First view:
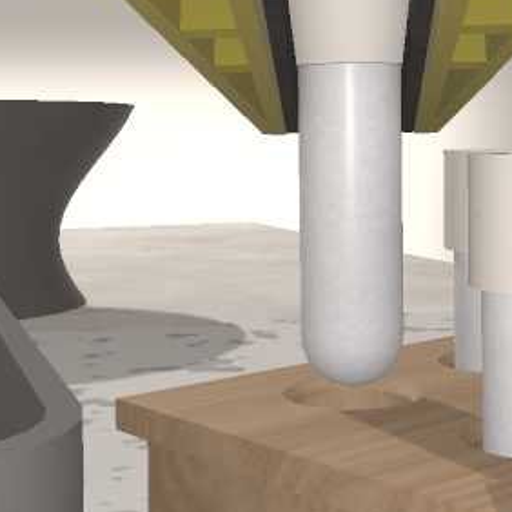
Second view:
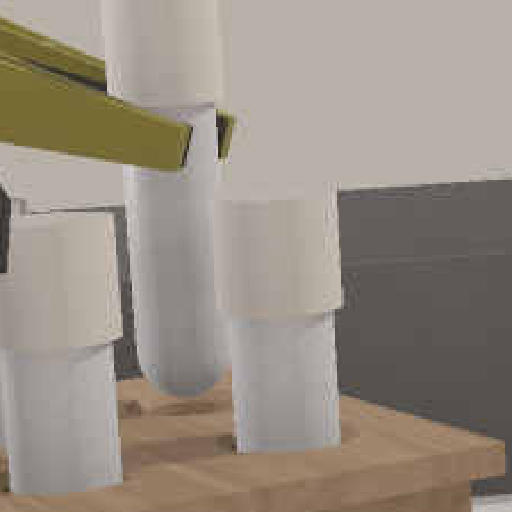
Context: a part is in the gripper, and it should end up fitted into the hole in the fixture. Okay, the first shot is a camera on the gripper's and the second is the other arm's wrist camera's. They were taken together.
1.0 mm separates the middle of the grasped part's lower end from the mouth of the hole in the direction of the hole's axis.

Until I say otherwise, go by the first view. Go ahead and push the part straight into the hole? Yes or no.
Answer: Yes. It's lined up and straight, so guide it straight in.
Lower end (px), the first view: (352,384)
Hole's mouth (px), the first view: (352,392)
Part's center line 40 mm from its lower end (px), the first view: (349,39)
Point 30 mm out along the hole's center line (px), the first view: (350,134)
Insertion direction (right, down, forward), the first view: [0.01, 1.00, 0.01]
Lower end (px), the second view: (187,395)
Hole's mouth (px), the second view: (189,403)
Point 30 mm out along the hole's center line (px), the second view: (172,166)
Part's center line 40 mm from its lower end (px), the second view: (165,77)
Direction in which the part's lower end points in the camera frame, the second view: [0.06, 0.99, 0.14]
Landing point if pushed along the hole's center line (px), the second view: (188,403)
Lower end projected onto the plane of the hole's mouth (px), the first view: (352,392)
